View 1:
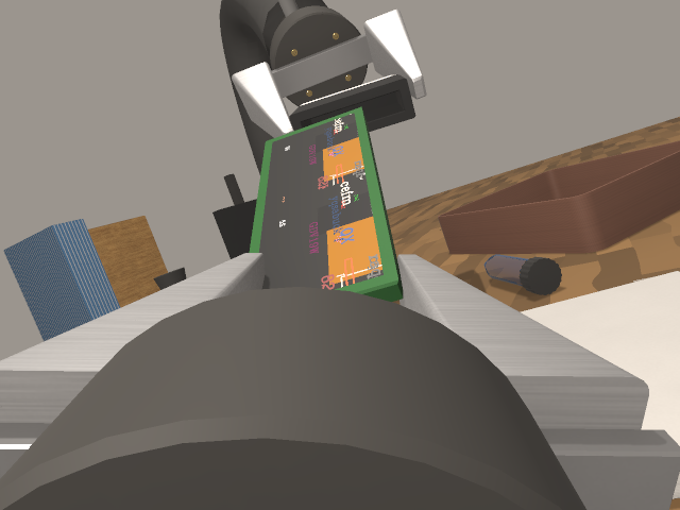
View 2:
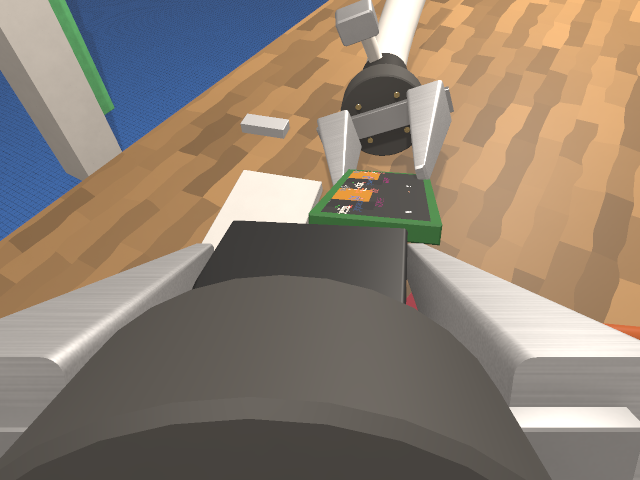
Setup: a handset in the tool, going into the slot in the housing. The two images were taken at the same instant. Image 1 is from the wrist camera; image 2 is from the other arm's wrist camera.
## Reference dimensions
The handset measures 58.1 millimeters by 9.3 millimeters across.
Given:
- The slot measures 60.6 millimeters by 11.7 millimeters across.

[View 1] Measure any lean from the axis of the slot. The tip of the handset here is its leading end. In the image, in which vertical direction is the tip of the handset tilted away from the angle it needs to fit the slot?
Up

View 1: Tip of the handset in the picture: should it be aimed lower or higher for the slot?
lower

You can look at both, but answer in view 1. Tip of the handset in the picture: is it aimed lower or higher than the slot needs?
higher

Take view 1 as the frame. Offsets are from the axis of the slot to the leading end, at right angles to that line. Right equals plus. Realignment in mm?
20.6 mm

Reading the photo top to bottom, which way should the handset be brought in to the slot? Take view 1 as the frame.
Toward the top

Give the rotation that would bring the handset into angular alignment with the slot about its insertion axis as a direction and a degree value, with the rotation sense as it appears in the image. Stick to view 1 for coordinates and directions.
clockwise 2 deg

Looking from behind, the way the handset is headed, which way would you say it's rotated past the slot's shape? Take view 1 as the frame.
Counterclockwise.

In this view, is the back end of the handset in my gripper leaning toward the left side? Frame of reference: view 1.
No

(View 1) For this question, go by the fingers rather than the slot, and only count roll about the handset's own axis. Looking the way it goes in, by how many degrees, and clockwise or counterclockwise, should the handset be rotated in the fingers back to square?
It should be rotated 20° clockwise back to square.
